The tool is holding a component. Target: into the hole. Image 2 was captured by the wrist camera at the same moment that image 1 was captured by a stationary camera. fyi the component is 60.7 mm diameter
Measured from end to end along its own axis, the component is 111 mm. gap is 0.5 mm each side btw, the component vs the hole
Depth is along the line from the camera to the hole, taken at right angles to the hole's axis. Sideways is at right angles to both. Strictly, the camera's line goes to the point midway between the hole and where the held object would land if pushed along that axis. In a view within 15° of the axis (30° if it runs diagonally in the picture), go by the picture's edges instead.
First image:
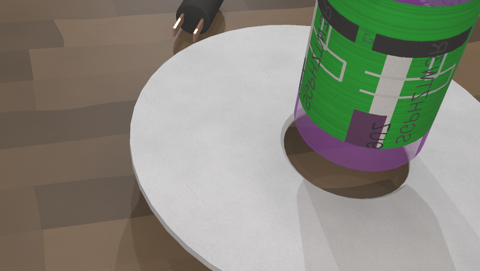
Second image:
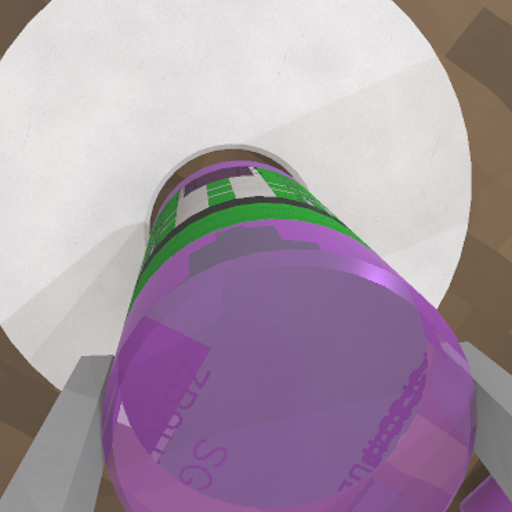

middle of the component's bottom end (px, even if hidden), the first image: x=358, y=123
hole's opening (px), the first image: x=348, y=147
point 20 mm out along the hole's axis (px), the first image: x=358, y=116
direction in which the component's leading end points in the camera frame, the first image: [-0.08, 0.67, 0.73]
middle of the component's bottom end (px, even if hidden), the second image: x=238, y=246
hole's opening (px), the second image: x=231, y=231
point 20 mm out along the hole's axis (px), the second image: x=240, y=245
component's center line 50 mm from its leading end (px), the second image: x=252, y=298
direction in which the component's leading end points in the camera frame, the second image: [-0.01, -0.17, 0.98]
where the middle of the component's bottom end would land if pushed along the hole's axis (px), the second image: x=231, y=234
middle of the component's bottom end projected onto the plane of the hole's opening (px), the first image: x=350, y=148
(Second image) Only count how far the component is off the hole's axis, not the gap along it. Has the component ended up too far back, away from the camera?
Yes
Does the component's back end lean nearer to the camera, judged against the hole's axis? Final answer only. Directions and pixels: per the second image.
yes
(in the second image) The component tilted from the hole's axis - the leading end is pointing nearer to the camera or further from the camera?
further
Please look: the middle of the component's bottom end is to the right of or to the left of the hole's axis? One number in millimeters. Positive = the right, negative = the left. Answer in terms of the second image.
-0.8
